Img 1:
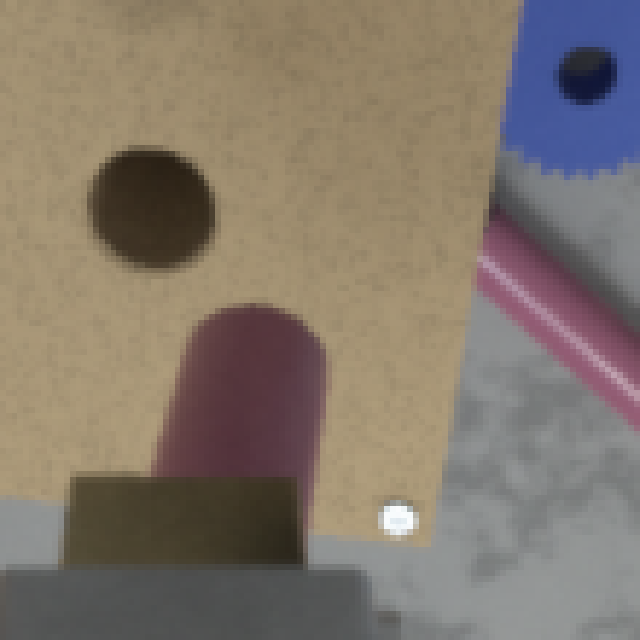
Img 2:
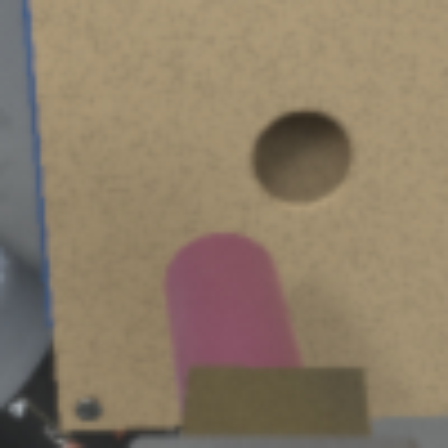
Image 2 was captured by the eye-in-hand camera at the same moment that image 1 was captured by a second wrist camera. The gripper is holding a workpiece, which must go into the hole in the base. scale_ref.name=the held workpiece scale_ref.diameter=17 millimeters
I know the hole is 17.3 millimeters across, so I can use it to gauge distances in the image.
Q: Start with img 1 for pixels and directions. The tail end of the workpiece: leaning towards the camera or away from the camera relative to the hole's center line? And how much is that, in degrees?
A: 0 degrees
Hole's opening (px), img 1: [150, 211]
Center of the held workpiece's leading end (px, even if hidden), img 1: [256, 362]
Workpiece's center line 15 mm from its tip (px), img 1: [242, 432]
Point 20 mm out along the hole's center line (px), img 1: [125, 280]
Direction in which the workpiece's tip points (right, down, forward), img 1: [0.09, -0.60, 0.79]
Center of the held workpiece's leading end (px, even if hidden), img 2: [220, 278]
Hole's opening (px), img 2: [303, 160]
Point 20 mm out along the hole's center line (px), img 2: [322, 213]
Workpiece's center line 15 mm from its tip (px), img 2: [231, 332]
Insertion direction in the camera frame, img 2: [-0.19, -0.60, 0.78]
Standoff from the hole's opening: 38.2 mm
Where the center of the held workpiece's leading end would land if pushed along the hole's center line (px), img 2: [198, 166]
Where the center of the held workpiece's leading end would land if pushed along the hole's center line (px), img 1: [286, 219]
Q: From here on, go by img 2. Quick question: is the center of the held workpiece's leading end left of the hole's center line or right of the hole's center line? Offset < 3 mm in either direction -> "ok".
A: Left
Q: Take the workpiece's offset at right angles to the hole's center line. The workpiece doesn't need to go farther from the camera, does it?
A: Yes, it does.
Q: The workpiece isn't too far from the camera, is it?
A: No, it isn't.
